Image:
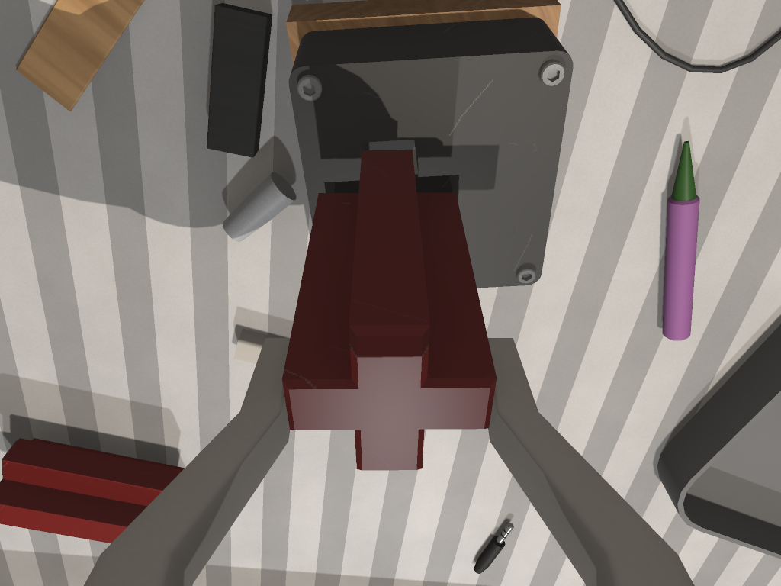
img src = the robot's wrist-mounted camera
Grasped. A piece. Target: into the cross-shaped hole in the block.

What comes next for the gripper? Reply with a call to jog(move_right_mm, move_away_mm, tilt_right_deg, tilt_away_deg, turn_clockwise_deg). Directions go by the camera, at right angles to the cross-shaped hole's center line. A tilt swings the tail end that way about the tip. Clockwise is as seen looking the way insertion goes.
jog(1.7, 6.4, 0, 4, -3)

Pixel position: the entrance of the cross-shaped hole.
[392, 201]

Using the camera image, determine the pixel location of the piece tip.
[387, 211]

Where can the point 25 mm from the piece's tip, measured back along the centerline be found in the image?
[387, 261]

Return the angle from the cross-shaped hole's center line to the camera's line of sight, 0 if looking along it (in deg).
31.9

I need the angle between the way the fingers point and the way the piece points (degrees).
9.8

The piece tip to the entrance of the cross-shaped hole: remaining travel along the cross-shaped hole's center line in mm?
15.6 mm

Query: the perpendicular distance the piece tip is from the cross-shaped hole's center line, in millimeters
6.7
